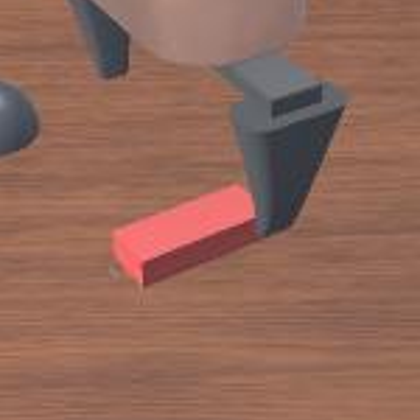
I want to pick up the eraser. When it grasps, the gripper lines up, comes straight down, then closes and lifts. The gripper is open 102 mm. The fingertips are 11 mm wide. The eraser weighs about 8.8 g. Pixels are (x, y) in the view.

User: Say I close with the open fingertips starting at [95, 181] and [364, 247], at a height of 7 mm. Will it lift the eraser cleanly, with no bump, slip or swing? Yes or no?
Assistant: Yes
